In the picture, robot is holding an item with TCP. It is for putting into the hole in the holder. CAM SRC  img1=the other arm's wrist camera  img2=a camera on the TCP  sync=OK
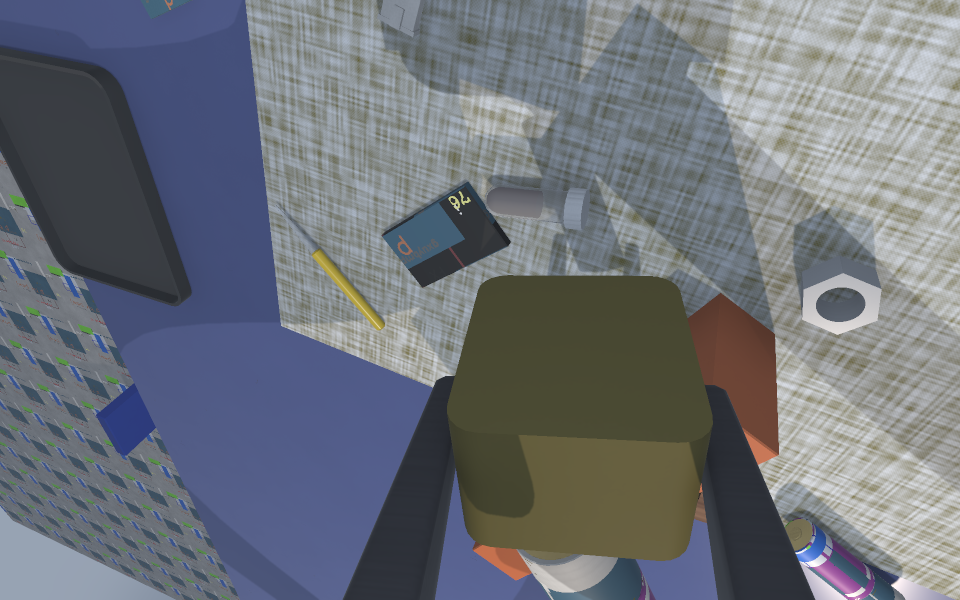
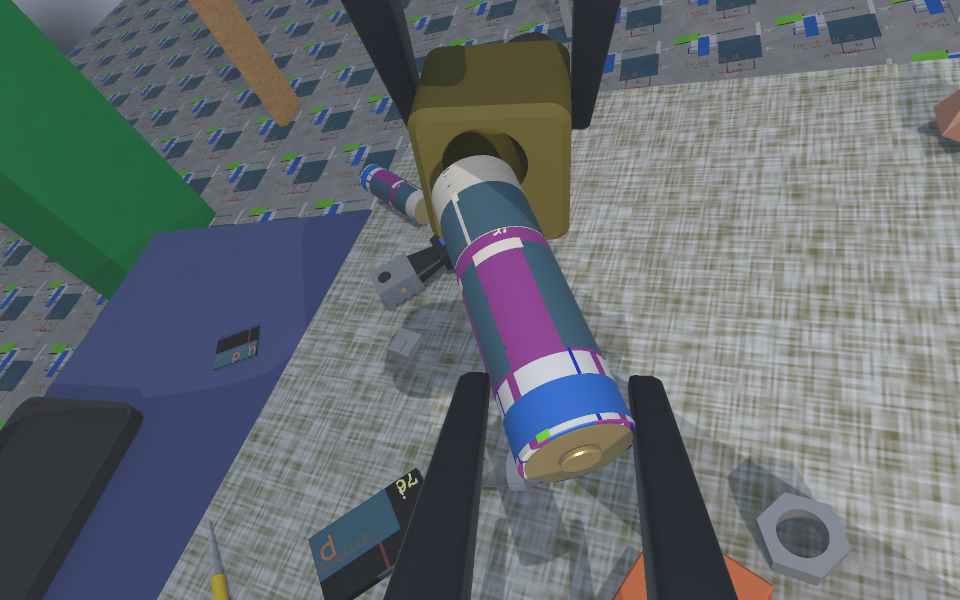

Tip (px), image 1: [556, 516]
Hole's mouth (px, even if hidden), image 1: [565, 487]
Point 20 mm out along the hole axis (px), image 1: [566, 548]
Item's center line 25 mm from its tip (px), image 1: [595, 583]
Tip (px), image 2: [474, 191]
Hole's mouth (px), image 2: [484, 165]
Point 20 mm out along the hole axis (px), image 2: [477, 220]
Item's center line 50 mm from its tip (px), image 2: [540, 357]
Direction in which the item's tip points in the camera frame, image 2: [-0.25, -0.74, 0.62]
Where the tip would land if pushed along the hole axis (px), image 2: [477, 166]
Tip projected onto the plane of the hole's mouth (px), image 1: [556, 486]
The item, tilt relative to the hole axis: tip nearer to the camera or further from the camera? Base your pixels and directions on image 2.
Further
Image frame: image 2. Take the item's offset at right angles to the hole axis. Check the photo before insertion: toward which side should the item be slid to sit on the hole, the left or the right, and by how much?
The right, 2 mm
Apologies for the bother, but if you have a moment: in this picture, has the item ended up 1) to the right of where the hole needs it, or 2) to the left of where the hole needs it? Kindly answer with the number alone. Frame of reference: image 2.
2
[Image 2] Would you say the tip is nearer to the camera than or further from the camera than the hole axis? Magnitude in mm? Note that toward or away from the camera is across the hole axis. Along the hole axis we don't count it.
Further, 1 mm
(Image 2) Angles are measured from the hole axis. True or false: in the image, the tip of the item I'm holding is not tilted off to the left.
False
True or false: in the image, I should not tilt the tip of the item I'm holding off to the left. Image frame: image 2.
True
